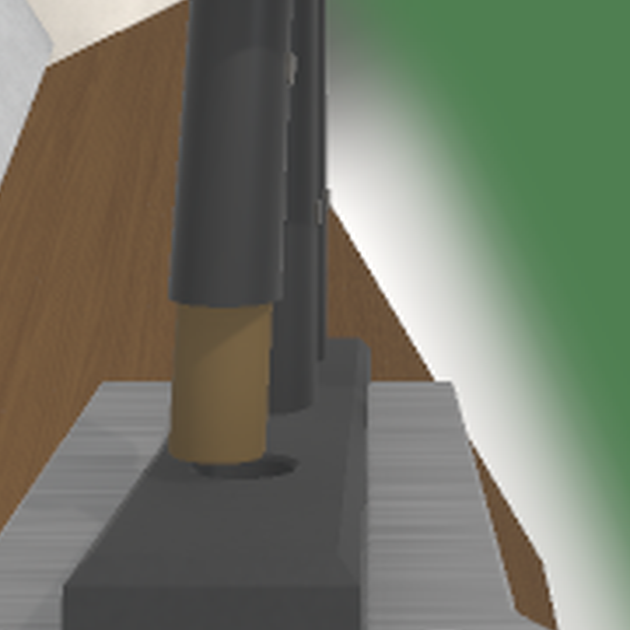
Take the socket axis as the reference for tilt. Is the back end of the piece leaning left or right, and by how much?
Right, 2°
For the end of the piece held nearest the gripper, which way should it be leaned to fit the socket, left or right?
left
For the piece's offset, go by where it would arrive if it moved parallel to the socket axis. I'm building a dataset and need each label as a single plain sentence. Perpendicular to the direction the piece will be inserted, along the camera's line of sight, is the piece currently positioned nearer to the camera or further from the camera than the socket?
It is positioned nearer to the camera.
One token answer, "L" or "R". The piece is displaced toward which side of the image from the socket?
L
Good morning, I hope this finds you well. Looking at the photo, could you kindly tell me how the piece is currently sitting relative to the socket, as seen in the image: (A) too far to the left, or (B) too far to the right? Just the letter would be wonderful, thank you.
A
